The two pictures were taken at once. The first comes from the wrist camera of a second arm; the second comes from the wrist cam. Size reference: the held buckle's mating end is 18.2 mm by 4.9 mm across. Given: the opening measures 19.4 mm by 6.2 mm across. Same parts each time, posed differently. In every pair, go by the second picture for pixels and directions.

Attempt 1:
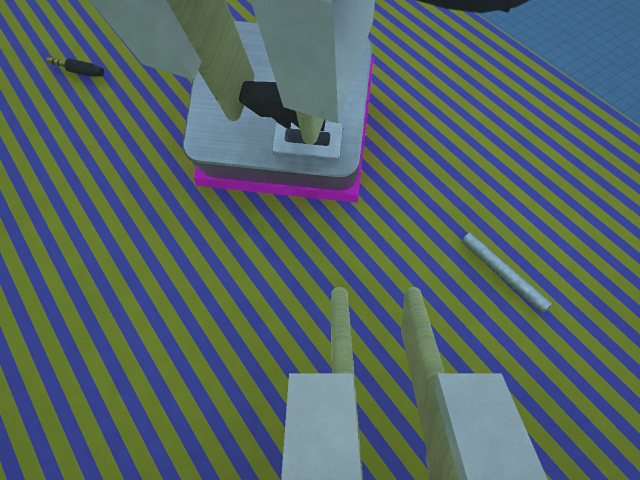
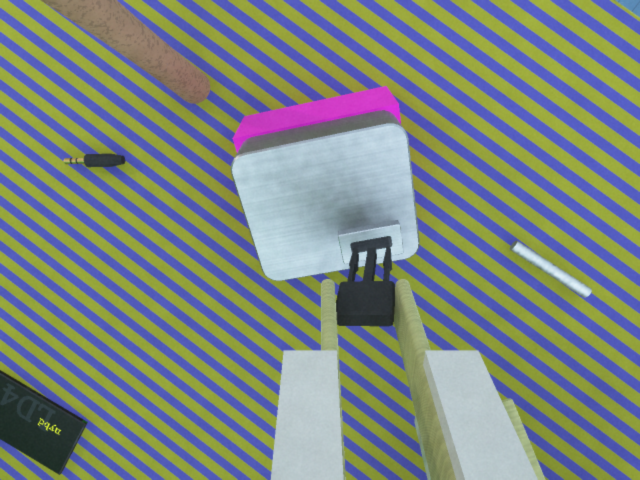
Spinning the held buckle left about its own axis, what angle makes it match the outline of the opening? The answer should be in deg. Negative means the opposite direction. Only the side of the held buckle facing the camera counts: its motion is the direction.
+2
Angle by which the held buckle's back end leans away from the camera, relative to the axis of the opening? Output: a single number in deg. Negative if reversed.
+6
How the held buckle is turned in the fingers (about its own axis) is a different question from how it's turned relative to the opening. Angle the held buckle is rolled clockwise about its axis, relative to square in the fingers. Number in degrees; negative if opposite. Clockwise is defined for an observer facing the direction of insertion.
-11
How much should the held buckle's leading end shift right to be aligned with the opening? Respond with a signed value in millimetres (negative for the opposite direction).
+0.1
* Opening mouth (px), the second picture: (371, 244)
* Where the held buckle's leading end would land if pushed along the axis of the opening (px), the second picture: (370, 240)
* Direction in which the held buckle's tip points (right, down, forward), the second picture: [0.18, -0.60, 0.78]

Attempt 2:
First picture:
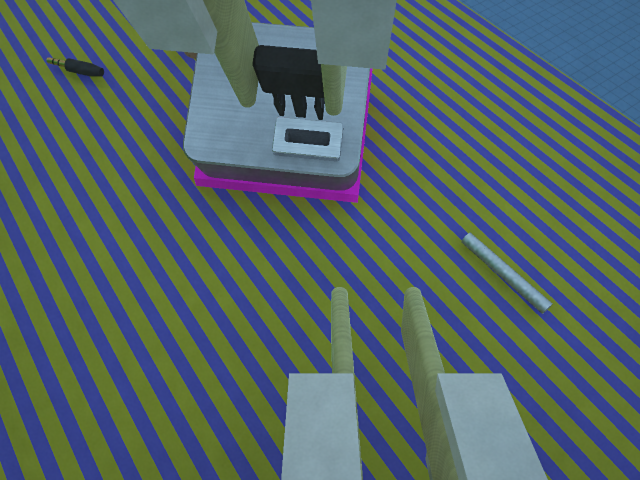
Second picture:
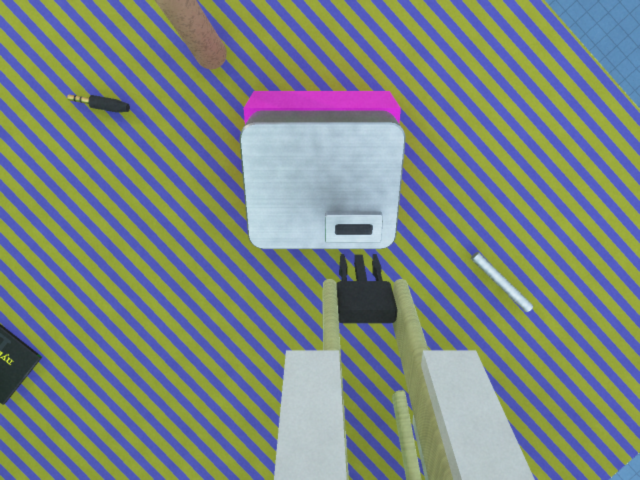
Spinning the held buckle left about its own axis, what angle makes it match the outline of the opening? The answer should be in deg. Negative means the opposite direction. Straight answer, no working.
0
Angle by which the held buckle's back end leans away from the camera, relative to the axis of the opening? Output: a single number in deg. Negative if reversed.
0
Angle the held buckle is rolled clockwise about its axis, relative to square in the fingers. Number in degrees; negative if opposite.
0
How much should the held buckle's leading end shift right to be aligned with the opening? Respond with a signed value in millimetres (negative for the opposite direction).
0.0
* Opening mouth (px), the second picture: (353, 229)
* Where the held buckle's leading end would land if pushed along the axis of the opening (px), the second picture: (353, 229)
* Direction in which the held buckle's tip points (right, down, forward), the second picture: [0.00, -0.48, 0.88]

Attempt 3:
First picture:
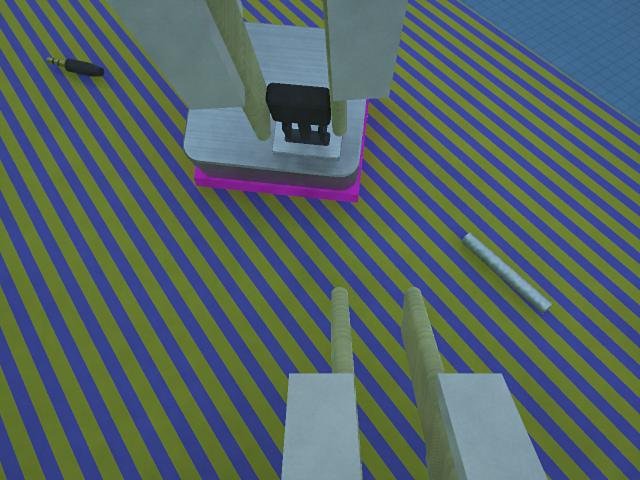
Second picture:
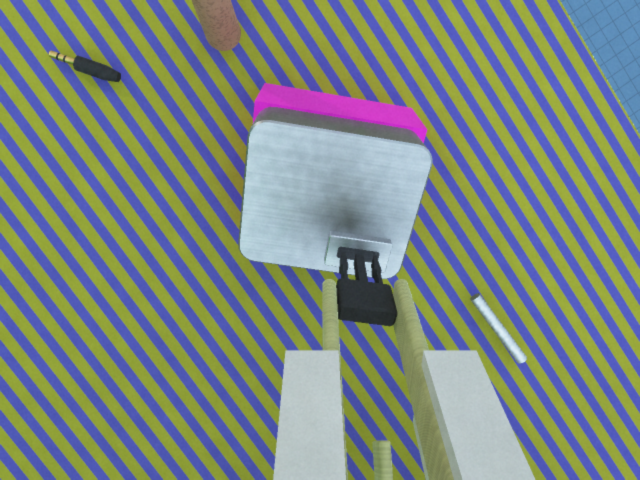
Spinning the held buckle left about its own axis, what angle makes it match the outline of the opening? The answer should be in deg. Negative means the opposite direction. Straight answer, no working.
0
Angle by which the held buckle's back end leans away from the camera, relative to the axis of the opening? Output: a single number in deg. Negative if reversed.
0
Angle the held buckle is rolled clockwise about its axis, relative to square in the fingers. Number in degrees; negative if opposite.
+9
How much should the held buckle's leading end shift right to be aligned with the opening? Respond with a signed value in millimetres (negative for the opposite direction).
+0.2
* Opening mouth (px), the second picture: (358, 255)
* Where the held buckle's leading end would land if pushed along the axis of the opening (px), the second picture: (357, 255)
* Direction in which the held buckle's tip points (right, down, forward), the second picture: [0.00, -0.48, 0.88]

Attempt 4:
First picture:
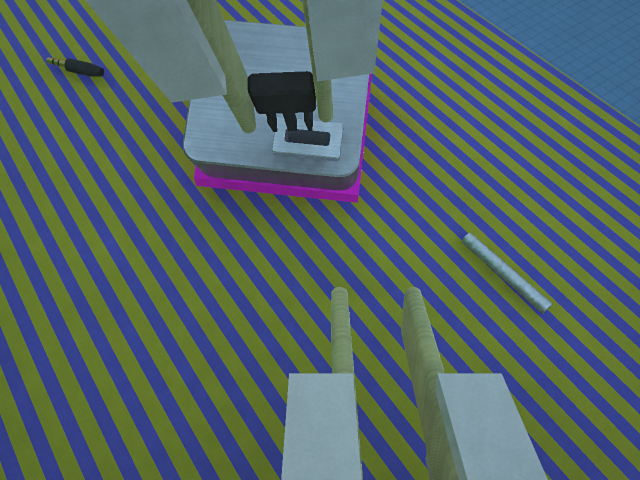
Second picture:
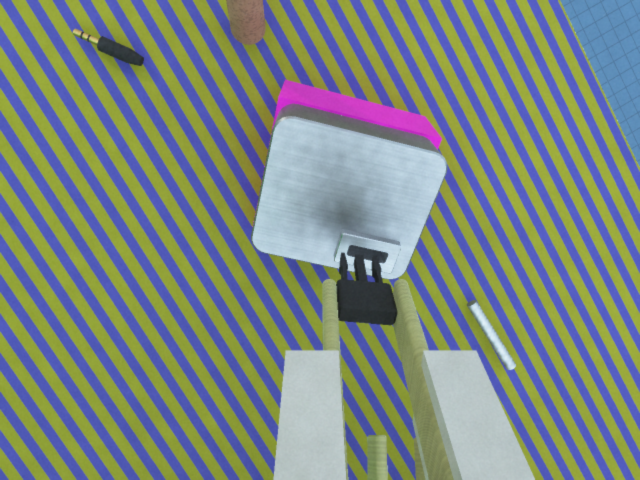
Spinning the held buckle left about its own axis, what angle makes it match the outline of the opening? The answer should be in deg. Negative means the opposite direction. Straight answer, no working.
-8
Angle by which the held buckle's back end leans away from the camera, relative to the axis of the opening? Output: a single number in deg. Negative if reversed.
0
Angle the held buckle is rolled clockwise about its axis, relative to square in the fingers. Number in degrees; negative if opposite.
+6
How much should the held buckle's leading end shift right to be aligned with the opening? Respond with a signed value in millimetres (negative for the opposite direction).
+4.6
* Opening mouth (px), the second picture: (367, 254)
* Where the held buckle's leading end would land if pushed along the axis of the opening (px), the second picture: (356, 249)
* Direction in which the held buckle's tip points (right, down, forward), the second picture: [0.00, -0.48, 0.88]
